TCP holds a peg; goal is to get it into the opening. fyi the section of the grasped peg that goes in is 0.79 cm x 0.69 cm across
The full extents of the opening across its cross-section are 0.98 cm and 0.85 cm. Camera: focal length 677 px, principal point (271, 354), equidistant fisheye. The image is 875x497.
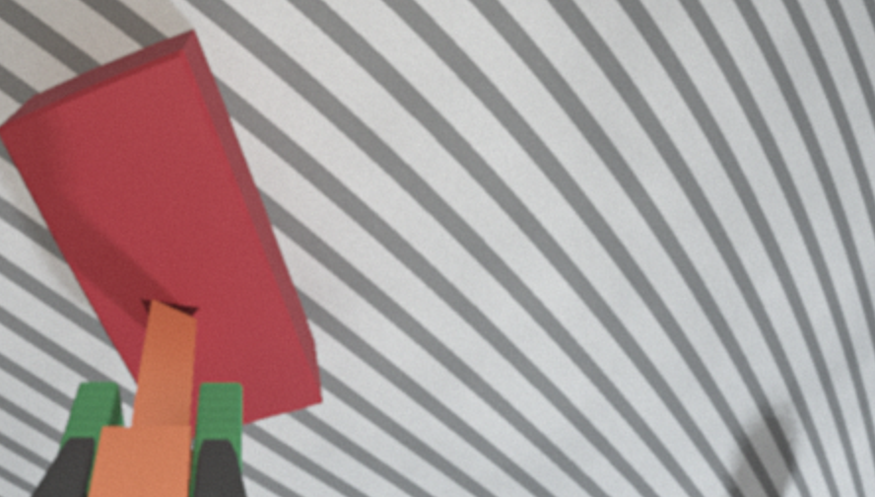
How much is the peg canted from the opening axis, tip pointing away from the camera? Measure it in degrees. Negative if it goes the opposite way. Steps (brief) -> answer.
Tip at (168, 320)
30 mm back along its center line: (151, 449)
If it were straight, that would be at (145, 450)
The difference has a component of 1.5 px closer to the camera
At about 5.57 px/mm, that's 1.5 / 5.57 = 0.3 mm
Its back end leans asin(0.3 / 30) = 1° that way, so its tip points farther from the camera
Answer: 1
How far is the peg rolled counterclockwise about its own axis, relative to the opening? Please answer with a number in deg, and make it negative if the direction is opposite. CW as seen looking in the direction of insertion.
-20
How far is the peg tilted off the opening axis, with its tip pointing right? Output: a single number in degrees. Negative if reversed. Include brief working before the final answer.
Tip at (168, 320)
30 mm back along its center line: (151, 449)
If it were straight, that would be at (145, 450)
The difference has a component of 6.1 px right
At about 7.87 px/mm, that's 6.1 / 7.87 = 0.8 mm
Its back end leans asin(0.8 / 30) = 2° that way, so its tip points left
Answer: -2
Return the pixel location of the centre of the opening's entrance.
(168, 317)
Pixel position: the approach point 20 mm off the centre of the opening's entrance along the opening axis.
(153, 397)
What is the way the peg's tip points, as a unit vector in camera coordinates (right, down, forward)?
[-0.05, -0.59, 0.81]
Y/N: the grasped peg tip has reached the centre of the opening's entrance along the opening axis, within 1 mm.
Yes
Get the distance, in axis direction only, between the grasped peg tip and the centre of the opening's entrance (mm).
0.3 mm
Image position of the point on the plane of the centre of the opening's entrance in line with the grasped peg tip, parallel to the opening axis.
(168, 319)
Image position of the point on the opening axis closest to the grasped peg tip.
(167, 318)
